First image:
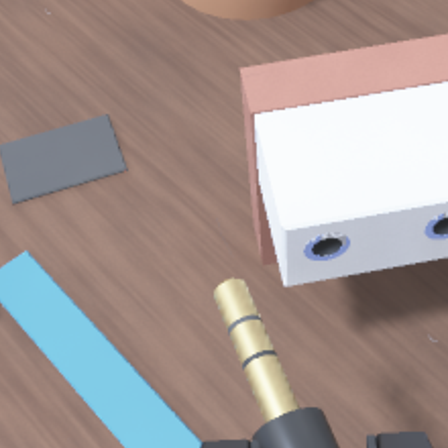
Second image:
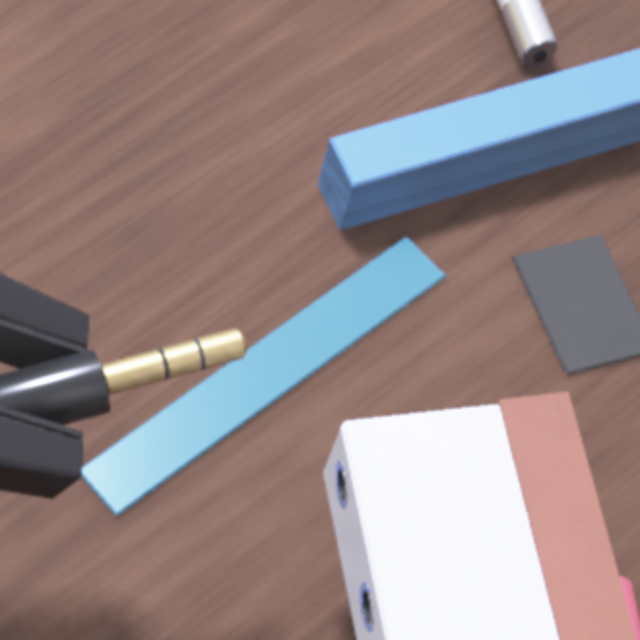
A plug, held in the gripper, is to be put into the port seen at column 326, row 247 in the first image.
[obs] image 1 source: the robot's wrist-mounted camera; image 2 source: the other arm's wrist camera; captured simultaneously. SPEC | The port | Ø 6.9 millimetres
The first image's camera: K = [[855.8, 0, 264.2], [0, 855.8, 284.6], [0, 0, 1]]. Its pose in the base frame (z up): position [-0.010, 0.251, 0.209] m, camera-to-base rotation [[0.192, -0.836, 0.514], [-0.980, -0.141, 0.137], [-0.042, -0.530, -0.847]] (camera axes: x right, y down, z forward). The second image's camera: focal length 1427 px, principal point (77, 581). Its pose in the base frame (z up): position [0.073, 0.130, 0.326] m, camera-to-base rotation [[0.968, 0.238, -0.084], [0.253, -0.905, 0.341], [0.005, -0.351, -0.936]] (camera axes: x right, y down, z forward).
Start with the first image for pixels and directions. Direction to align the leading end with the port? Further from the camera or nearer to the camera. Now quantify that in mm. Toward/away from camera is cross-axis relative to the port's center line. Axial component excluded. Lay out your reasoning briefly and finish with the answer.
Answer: The first image: leading end at (227, 285), port at (326, 247)
The second image: leading end at (243, 342), port at (341, 484)
Let g be the gap along the axis, d the offset away from the first image's camera, and s the offset to the right in the first image
s ≈ -21.1 mm
In the first image it looks 2.0 mm out along the axis: 0.84 g + 0.55 d + 0.04 s = 2.0
In the second image it looks -30.5 mm across the axis (down is positive): 0.49 d + 0.87 s = -30.5
Solving: g = 19.6 mm, d = -24.8 mm
Final answer: 24.8 mm further
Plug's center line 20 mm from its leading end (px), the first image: (266, 377)
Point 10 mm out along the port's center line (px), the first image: (337, 284)
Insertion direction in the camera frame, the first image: [-0.18, -0.83, 0.53]
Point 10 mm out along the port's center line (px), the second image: (294, 490)
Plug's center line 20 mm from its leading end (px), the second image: (148, 368)
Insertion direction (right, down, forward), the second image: [0.99, -0.11, 0.05]
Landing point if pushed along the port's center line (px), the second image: (339, 331)
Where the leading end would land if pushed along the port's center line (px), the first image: (211, 202)
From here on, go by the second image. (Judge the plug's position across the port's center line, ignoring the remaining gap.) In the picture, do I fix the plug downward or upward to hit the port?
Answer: Fix it downward in the picture.
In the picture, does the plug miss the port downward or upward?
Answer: It misses upward in the picture.
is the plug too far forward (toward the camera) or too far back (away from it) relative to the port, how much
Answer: too far forward, 9.9 mm
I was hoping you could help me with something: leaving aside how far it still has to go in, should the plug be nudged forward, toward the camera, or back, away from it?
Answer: back
